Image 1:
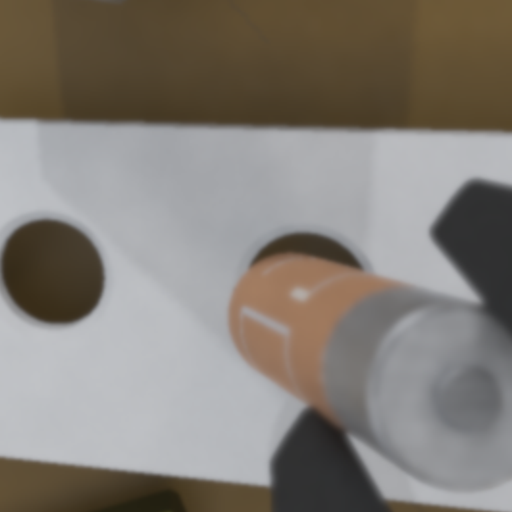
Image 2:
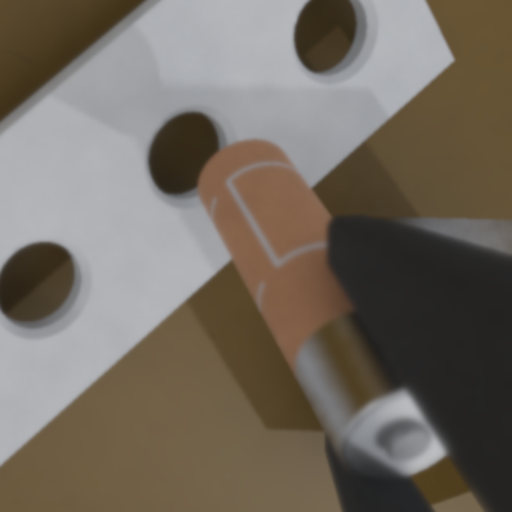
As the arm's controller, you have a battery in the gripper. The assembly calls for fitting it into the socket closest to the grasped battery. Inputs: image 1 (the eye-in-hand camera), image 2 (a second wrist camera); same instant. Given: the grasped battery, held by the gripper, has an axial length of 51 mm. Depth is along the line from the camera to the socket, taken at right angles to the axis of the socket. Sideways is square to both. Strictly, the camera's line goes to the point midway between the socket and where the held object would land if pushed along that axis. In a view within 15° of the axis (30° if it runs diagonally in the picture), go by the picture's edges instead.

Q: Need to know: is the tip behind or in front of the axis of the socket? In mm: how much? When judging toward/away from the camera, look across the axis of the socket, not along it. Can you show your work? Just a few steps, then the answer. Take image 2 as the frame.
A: Image 2: tip at [243, 178], socket at [192, 157]
Image 1: tip at [290, 317], socket at [305, 293]
Let g be the gap along the axis, d the offset away from image 2's camera, and s the offset downward in image 2
s ≈ -0.4 mm
In image 2 it looks 8.1 mm out along the axis: 0.55 g + 0.84 d = 8.1
In image 1 it looks 3.0 mm out along the axis: 0.25 g - 0.73 d - 0.64 s = 3.0
Solving: g = 13.4 mm, d = 0.8 mm
So: 0.8 mm behind

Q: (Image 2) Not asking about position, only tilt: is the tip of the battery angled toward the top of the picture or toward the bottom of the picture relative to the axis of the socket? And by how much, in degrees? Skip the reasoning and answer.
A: 21 degrees up

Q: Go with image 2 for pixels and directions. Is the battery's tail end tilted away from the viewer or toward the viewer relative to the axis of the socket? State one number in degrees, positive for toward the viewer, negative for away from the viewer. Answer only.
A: +1
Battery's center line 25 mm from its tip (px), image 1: [360, 349]
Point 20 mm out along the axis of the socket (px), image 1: [293, 338]
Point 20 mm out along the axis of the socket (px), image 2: [262, 190]
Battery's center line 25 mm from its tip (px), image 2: [310, 286]
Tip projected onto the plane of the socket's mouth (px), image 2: [197, 156]
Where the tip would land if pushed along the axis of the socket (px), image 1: [299, 288]

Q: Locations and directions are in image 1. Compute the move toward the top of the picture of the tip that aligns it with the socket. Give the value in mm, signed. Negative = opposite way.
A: -0.5
